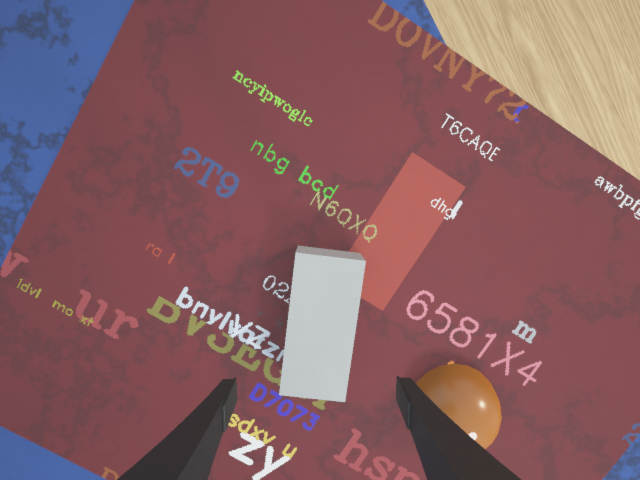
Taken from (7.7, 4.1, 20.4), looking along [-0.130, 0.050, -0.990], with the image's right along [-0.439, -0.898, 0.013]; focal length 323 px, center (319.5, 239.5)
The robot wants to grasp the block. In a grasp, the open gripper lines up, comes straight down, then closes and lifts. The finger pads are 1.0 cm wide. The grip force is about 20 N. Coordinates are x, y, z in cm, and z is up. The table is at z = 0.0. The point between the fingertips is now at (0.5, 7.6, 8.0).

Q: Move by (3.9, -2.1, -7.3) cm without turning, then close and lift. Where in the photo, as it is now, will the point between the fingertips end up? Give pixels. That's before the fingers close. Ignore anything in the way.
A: (319, 251)

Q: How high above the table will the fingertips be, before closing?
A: 0.7 cm

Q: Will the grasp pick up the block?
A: Yes.
